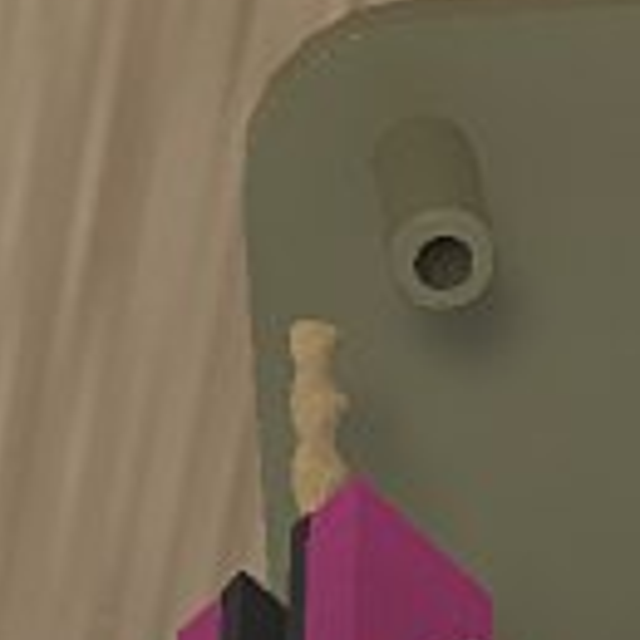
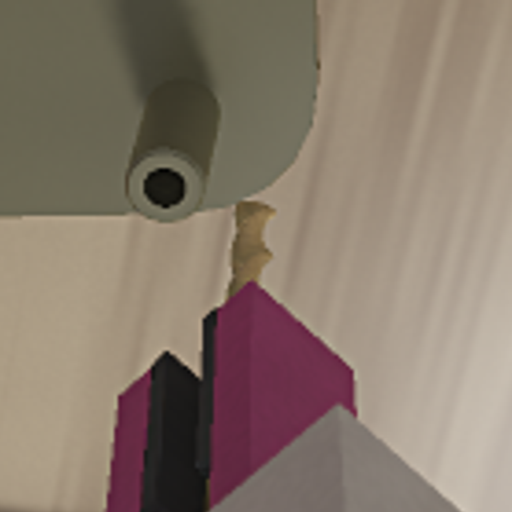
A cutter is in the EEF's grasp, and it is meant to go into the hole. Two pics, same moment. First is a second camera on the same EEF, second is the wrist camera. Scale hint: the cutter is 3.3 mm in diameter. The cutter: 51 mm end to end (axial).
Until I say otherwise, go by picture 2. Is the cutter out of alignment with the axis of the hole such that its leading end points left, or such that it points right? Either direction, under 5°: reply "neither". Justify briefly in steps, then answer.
Leading end at (255, 209)
10 mm back along its center line: (251, 261)
If it were straight, that would be at (247, 265)
The difference has a component of 3.5 px right
At about 13.25 px/mm, that's 3.5 / 13.25 = 0.3 mm
Its back end leans asin(0.3 / 10) = 2° that way, so its leading end points left
=> neither
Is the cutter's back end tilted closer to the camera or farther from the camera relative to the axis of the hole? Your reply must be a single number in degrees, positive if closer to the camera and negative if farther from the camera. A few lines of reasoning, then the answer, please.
Leading end at (255, 209)
10 mm back along its center line: (251, 261)
If it were straight, that would be at (247, 265)
The difference has a component of 3.8 px closer to the camera
At about 11.79 px/mm, that's 3.8 / 11.79 = 0.3 mm
Its back end leans asin(0.3 / 10) = 2° that way, so its leading end points farther from the camera
=> 2
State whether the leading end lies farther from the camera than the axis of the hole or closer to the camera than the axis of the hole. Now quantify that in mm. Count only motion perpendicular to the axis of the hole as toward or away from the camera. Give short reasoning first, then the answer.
Picture 2: leading end at (255, 209), hole at (164, 188)
Picture 1: leading end at (318, 333), hole at (444, 263)
Let g be the gap along the axis, d the offset away from picture 2's camera, and s the offset to the right in picture 2
s ≈ 7.6 mm
In picture 2 it looks 0.0 mm out along the axis: 0.42 g + 0.91 d - 0.04 s = 0.0
In picture 1 it looks 2.6 mm out along the axis: 0.41 g - 0.85 d - 0.34 s = 2.6
Solving: g = 6.8 mm, d = -2.8 mm
=> Closer, 2.8 mm
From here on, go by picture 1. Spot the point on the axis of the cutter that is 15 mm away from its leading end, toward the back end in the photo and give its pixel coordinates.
(322, 455)
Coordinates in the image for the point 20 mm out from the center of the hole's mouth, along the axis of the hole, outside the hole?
(473, 409)
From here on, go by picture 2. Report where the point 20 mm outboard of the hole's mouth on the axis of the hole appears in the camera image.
(138, 297)
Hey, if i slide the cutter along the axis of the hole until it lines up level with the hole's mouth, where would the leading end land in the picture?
(261, 175)
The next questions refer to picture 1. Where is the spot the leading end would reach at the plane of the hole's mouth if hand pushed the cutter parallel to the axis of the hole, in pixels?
(313, 286)
